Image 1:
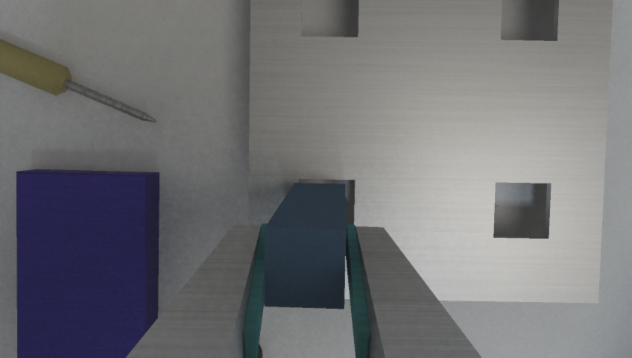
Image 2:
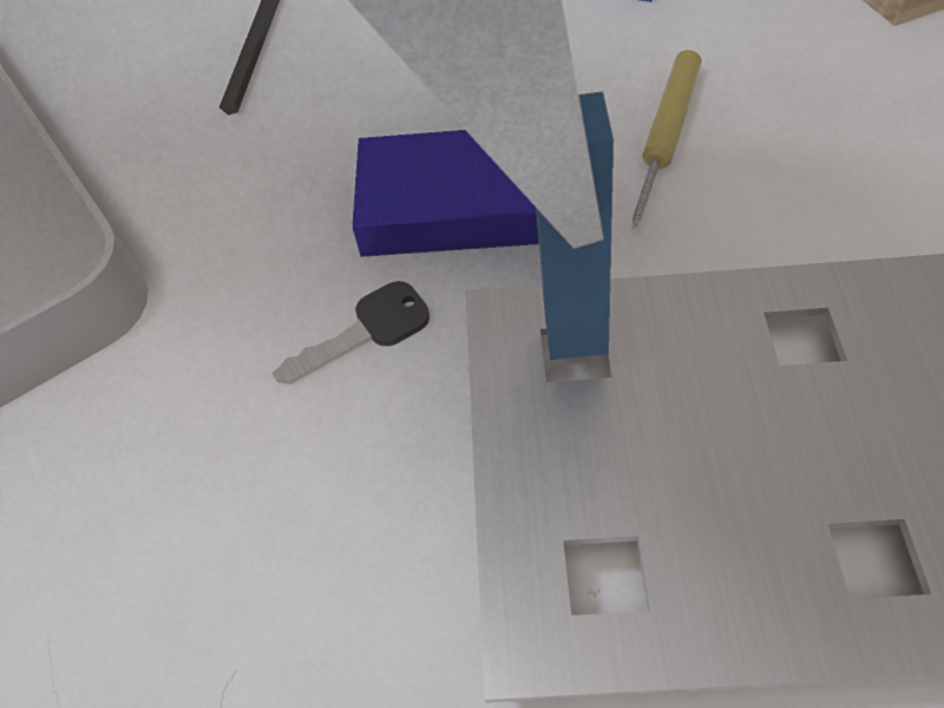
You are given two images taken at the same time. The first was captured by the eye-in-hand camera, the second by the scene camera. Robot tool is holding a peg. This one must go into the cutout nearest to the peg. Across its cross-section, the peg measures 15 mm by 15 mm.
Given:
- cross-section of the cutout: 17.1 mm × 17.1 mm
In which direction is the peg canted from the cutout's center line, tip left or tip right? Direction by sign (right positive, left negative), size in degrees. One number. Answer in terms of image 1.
3
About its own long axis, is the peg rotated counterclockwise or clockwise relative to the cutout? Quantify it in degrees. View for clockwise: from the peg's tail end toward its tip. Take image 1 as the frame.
0°
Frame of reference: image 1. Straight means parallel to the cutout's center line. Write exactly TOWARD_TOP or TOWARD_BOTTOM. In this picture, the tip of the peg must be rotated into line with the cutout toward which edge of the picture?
TOWARD_BOTTOM
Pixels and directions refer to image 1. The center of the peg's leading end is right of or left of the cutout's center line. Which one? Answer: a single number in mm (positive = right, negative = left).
-2.2
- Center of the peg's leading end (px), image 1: (319, 208)
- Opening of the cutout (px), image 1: (326, 207)
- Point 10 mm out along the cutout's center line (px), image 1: (327, 211)
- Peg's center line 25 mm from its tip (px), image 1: (315, 224)
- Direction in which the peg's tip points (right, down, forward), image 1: [0.05, -0.12, 0.99]
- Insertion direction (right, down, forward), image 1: [-0.01, -0.06, 1.00]
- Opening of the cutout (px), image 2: (575, 352)
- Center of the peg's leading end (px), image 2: (576, 334)
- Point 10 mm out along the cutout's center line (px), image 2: (576, 330)
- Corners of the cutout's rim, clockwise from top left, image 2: (540, 328), (603, 324), (612, 377), (545, 382)
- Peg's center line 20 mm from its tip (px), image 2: (574, 283)
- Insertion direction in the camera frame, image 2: [0.07, 0.55, 0.83]
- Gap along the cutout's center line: 5.4 mm
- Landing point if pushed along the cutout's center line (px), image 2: (575, 345)
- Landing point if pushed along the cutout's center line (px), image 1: (319, 206)
